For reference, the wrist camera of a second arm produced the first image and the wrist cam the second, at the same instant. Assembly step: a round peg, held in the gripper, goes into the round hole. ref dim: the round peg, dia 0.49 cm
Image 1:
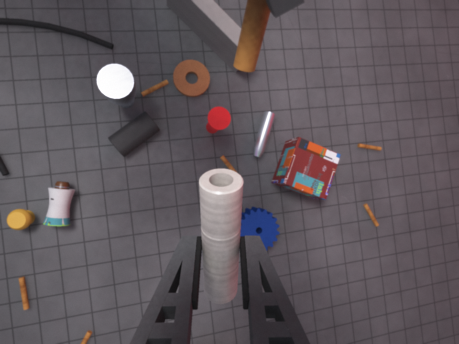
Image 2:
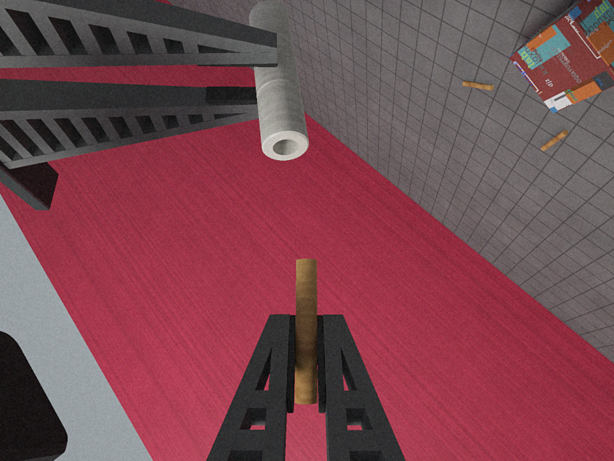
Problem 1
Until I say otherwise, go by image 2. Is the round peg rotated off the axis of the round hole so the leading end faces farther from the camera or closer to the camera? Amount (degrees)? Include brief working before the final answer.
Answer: If it were straight, the round peg would be seen about 70° from end-on
It's seen about 80° from end-on
Its back end leans 80 - 70 = 10° farther from the camera, so its leading end points closer to the camera
Answer: Closer, 10 deg
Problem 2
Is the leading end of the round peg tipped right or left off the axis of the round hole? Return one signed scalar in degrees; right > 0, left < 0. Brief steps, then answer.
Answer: Leading end at (306, 260)
30 mm back along its center line: (306, 398)
If it were straight, that would be at (325, 398)
The difference has a component of 19.6 px left
At about 4.78 px/mm, that's 19.6 / 4.78 = 4.1 mm
Its back end leans asin(4.1 / 30) = 8° that way, so its leading end points right
Answer: 8
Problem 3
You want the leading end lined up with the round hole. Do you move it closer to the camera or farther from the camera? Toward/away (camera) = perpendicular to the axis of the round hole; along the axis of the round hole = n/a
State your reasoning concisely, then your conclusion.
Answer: Image 2: leading end at (306, 260), round hole at (285, 147)
Image 1: leading end at (244, 67), round hole at (221, 179)
Let g be the gap along the axis, d the offset away from image 2's camera, and s the offset to the right in image 2
s ≈ 1.3 mm
In image 2 it looks 26.2 mm out along the axis: 0.81 g + 0.59 d = 26.2
In image 1 it looks 4.9 mm across the axis (right is positive): 1.0 d - 0.1 s = 4.9
Solving: g = 28.7 mm, d = 5.0 mm
Answer: Closer
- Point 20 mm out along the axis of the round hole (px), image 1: (221, 108)
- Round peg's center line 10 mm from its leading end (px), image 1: (256, 18)
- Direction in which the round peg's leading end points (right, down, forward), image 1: [-0.20, 0.75, 0.63]
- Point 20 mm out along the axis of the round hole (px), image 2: (295, 218)
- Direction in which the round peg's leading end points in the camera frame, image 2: [0.00, -0.97, 0.24]
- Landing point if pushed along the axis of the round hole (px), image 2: (292, 158)
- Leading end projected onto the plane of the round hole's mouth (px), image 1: (239, 175)
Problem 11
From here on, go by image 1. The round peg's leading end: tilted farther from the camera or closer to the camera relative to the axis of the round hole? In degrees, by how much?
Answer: Farther, 7 deg
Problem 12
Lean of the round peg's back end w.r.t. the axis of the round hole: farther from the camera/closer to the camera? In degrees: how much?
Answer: Closer, 7 deg
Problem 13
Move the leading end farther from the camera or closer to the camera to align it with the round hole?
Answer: Closer
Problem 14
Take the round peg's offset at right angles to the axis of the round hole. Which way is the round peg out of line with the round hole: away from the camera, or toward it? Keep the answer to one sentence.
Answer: It is out of line away from the camera.
